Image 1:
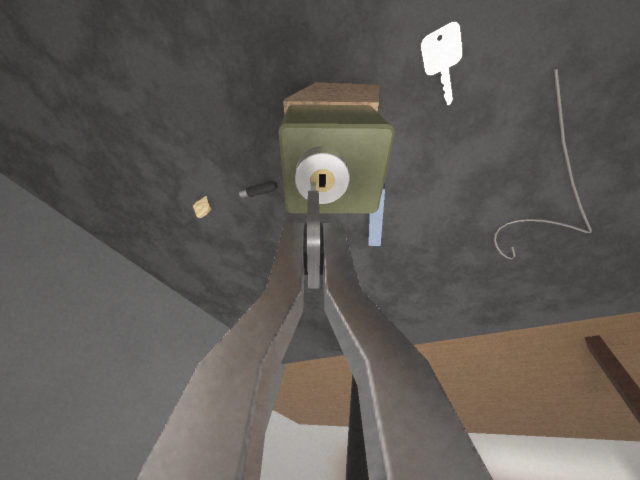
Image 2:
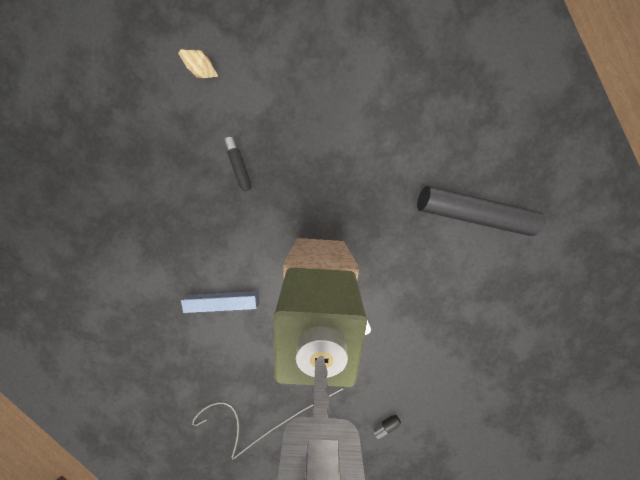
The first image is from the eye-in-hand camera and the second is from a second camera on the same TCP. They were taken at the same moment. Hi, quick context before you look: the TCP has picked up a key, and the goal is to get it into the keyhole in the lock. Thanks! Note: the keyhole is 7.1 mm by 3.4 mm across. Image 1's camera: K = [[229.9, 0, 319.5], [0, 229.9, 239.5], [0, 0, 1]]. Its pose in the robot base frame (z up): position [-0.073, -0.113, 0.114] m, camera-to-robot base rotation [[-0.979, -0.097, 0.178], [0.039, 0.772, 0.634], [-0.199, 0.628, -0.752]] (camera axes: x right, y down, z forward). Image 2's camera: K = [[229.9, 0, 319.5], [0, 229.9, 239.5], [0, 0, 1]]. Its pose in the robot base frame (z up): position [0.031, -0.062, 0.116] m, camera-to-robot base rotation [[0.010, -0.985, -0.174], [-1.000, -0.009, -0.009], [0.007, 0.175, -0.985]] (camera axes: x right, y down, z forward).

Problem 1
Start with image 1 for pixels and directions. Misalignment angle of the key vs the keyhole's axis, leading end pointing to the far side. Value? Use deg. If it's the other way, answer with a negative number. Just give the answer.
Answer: 0

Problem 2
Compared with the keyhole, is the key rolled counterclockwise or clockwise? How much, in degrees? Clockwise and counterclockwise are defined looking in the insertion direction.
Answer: 0°
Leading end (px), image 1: (313, 183)
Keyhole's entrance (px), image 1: (322, 180)
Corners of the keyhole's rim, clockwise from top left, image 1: (319, 174), (326, 174), (325, 187), (318, 187)
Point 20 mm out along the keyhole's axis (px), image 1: (323, 201)
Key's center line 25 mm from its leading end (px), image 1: (313, 212)
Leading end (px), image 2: (321, 357)
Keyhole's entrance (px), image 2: (321, 360)
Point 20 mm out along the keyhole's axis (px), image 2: (321, 400)
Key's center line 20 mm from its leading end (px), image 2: (321, 399)
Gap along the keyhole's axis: 2.2 mm
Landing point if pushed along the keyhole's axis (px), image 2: (321, 354)
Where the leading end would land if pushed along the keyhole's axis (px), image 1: (313, 181)
